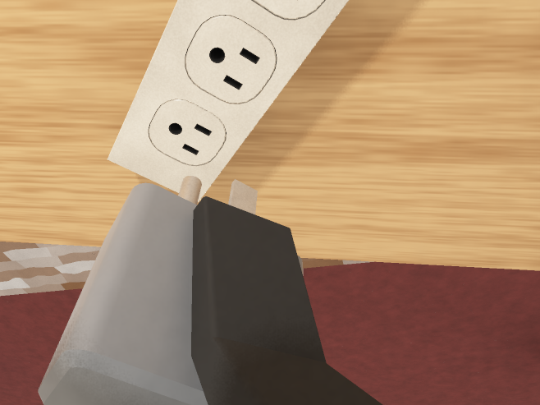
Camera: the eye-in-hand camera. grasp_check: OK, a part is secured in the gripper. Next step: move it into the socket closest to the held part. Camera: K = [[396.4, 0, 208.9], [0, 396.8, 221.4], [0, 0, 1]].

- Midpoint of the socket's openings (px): (230, 63)
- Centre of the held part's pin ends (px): (213, 192)
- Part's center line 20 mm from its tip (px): (200, 255)
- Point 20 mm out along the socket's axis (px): (226, 87)
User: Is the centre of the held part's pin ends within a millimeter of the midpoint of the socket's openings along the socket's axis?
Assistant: No
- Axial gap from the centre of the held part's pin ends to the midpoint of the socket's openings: 81.7 mm
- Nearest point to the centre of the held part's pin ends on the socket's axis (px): (207, 203)
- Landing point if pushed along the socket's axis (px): (234, 54)
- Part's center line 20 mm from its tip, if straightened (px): (204, 255)
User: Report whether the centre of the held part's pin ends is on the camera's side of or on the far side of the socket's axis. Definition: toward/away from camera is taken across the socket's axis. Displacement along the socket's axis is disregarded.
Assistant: Camera's side
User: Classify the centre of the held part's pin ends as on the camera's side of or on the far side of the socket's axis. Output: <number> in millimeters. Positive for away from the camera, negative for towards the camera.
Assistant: -3.8
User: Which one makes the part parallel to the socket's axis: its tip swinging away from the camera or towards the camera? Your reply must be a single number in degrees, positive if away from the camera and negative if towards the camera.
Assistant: 1
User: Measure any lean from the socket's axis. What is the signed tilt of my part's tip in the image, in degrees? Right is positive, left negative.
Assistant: 2°
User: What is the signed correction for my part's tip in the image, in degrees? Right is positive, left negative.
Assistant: -2°
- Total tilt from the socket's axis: 2°
